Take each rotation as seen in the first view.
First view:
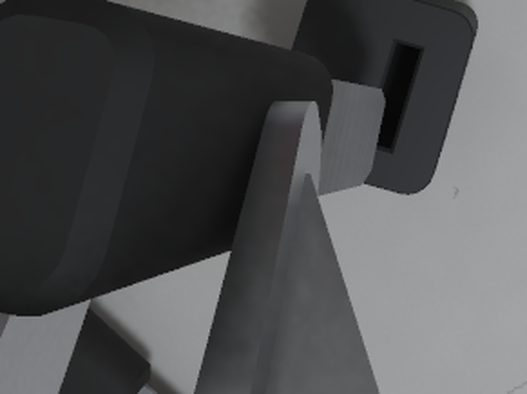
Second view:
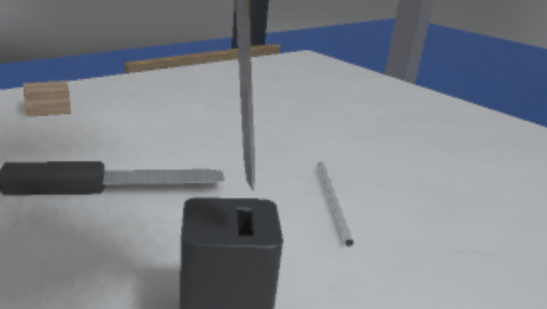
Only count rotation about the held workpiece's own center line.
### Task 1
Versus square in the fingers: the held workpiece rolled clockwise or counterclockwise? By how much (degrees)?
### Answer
9.0 deg clockwise
